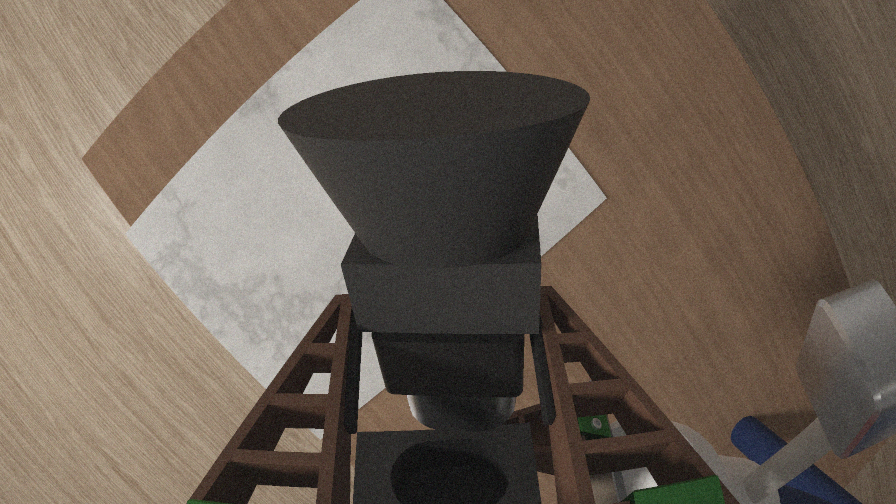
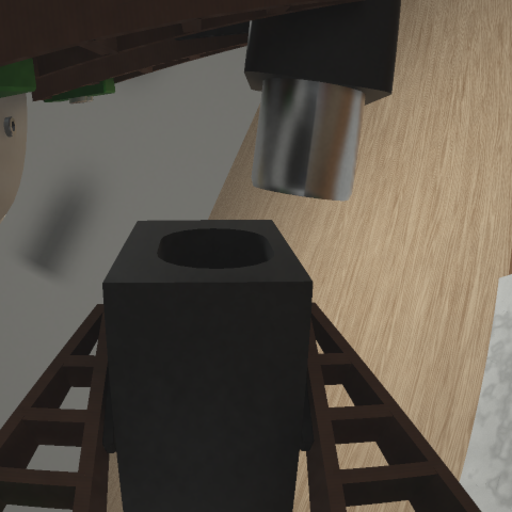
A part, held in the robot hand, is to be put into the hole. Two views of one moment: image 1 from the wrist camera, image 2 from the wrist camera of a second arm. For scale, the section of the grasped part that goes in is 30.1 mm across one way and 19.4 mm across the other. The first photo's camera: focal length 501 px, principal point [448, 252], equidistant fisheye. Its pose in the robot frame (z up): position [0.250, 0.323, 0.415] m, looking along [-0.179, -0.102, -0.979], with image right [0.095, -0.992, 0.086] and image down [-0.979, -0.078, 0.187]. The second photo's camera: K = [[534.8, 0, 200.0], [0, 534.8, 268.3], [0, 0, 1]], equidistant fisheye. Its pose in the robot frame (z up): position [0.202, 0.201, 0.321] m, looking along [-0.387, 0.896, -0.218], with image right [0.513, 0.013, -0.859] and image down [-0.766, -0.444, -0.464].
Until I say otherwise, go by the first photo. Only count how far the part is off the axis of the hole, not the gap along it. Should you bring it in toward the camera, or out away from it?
In toward the camera
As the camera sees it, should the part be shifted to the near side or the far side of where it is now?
the near side
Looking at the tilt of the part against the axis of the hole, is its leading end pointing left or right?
right
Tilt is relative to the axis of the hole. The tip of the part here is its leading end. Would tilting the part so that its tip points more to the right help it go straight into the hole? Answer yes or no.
no
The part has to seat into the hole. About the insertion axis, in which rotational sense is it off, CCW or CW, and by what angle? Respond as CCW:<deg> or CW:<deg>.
CW:8
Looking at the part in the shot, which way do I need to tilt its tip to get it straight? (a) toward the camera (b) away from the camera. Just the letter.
b
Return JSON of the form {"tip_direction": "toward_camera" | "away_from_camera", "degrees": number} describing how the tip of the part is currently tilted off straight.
{"tip_direction": "toward_camera", "degrees": 7}
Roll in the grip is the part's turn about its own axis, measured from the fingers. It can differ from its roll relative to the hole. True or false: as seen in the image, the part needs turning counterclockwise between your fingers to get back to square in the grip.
True
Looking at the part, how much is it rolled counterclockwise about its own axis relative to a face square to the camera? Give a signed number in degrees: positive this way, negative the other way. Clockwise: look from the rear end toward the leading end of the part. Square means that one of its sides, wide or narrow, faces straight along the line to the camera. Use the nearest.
-10
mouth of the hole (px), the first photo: [449, 475]
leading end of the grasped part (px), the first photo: [462, 404]
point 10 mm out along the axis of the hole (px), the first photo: [448, 462]
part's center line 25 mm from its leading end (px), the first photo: [455, 343]
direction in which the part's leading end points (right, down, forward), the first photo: [0.09, 0.81, 0.57]
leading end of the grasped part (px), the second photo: [299, 189]
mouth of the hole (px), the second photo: [214, 245]
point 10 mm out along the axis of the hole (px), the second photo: [214, 198]
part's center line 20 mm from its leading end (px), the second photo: [312, 90]
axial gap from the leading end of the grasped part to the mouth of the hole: 12.6 mm
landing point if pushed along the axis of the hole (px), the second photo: [297, 251]
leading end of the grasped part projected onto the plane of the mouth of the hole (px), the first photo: [463, 425]
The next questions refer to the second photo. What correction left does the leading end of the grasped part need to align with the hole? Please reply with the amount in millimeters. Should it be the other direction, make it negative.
17.1
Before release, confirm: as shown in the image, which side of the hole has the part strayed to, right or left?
Right
